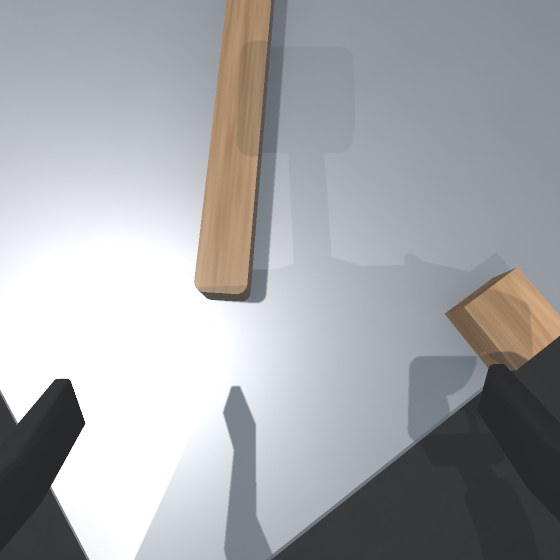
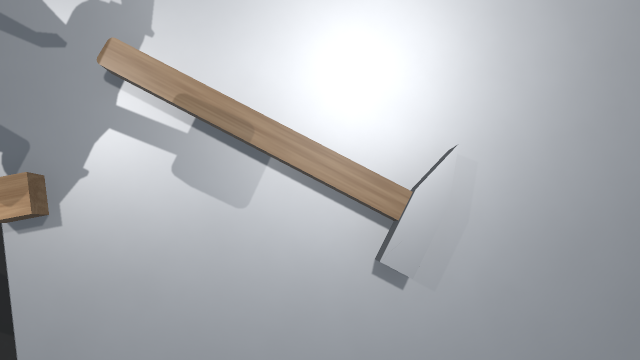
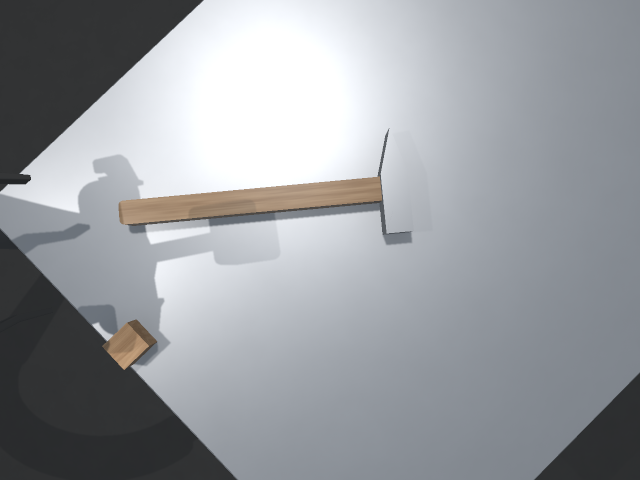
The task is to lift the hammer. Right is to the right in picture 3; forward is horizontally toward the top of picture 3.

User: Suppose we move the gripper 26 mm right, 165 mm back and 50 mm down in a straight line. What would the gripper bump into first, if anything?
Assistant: Nothing
